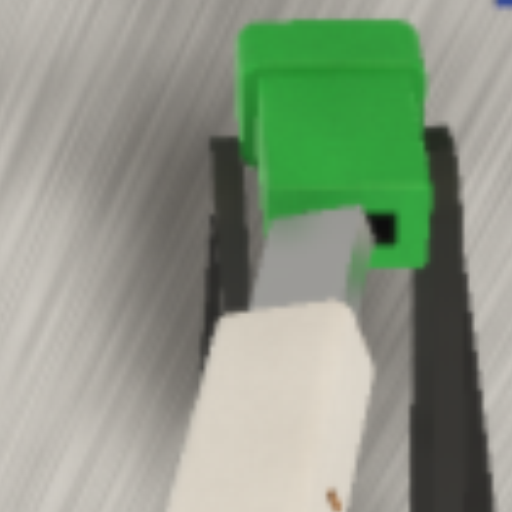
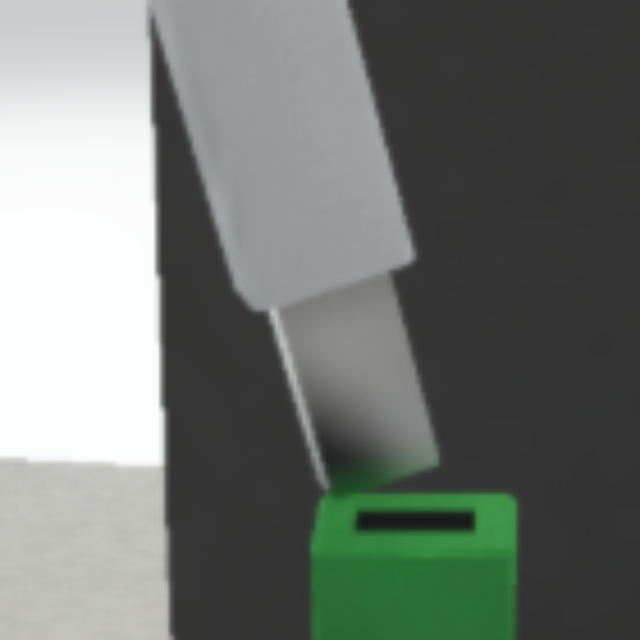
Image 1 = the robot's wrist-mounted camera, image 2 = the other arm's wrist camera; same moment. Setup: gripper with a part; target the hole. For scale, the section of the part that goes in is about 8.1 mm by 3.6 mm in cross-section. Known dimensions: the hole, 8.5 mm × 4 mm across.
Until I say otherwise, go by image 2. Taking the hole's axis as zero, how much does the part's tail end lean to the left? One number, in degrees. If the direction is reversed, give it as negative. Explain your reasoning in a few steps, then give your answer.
Leading end at (380, 475)
30 mm back along its center line: (267, 74)
If it were straight, that would be at (367, 61)
The difference has a component of 100.5 px to the left
At about 15.28 px/mm, that's 100.5 / 15.28 = 6.6 mm
Its tail end leans asin(6.6 / 30) = 13° that way, so its leading end points to the right
Answer: +13
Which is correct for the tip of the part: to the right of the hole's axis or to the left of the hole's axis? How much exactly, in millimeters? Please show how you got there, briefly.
Leading end at (380, 475), hole at (415, 520)
Gap along the axis ≈ 2.5 mm
Pushed straight in, it lands at (381, 506)
Its miss has a component of 33.5 px to the left
Scale that way ≈ 14.07 px/mm
Offset = 33.5 / 14.07 = 2.4 mm
Answer: Left, 2.4 mm
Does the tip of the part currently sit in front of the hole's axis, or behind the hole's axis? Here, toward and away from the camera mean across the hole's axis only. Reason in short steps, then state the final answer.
Image 2: leading end at (380, 475), hole at (415, 520)
Image 1: leading end at (323, 226), hole at (349, 230)
Let g be the gap along the axis, d the offset away from image 2's camera, and s the offset to the right in image 2
s ≈ -2.4 mm
In image 2 it looks 3.3 mm out along the axis: 0.9 g + 0.43 d = 3.3
In image 1 it looks -0.5 mm out along the axis: 0.64 g - 0.77 d + 0.07 s = -0.5
Solving: g = 2.5 mm, d = 2.5 mm
Answer: Behind
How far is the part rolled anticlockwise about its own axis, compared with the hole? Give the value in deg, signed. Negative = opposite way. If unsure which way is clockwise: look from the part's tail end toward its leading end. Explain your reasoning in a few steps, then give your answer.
Across its leading end, its midline runs from (329, 493) to (430, 457)
Matched to the hole, that would run from (327, 485) to (432, 464)
So it's rolled about 20° anticlockwise
Answer: +20
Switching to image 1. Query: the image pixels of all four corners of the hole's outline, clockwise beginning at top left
(301, 212), (398, 212), (395, 246), (300, 247)
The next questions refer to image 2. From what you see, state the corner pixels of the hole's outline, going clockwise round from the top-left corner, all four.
(357, 508), (475, 508), (474, 533), (353, 533)
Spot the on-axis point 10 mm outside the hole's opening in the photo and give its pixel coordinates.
(412, 389)
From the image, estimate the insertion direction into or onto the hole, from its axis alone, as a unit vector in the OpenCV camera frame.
[0.03, 0.85, 0.52]
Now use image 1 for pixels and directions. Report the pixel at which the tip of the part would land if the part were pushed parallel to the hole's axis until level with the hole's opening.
(321, 209)
